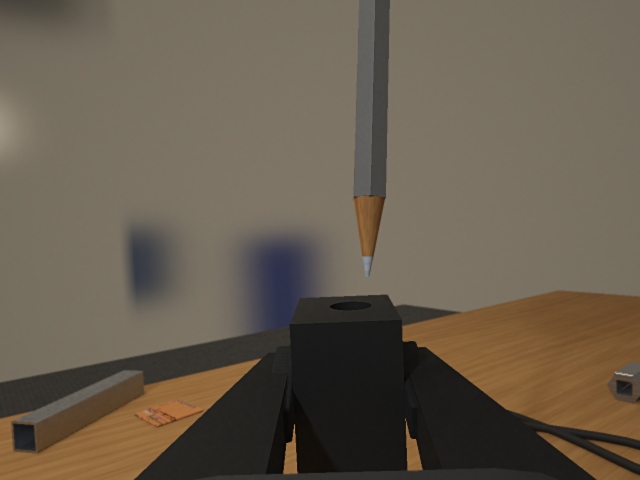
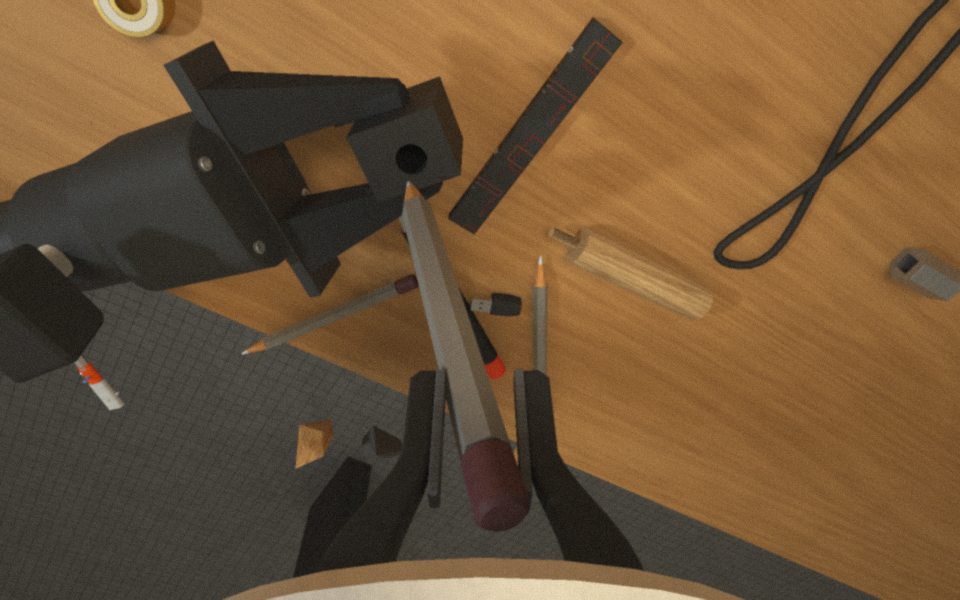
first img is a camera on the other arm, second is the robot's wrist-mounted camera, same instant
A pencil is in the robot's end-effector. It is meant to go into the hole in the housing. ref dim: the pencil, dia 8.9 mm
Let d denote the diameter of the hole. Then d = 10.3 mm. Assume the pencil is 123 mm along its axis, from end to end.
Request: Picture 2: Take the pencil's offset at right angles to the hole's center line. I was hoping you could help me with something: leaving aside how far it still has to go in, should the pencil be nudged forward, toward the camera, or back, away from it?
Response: forward
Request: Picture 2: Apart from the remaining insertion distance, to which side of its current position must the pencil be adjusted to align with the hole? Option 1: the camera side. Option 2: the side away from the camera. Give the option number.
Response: 1
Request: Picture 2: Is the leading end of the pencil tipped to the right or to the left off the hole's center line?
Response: Left
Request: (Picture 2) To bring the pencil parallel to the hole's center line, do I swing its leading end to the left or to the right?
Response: Right
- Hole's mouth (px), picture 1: (350, 305)
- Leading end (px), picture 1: (367, 276)
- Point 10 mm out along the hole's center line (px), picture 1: (348, 265)
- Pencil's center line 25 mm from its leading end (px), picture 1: (369, 174)
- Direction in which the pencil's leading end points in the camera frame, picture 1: [-0.04, 0.99, -0.13]
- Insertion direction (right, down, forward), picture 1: [0.05, 1.00, 0.07]
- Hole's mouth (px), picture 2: (411, 159)
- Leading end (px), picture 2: (408, 182)
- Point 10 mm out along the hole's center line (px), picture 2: (408, 171)
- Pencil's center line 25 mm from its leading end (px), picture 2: (419, 218)
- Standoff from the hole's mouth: 7.3 mm
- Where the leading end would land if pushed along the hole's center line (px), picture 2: (411, 173)
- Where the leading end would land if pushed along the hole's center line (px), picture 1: (368, 306)
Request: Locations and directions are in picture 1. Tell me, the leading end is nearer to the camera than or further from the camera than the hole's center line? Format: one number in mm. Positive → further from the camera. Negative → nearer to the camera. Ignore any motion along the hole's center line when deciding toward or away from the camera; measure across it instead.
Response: -1.8
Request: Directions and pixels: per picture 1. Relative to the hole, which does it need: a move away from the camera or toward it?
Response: away
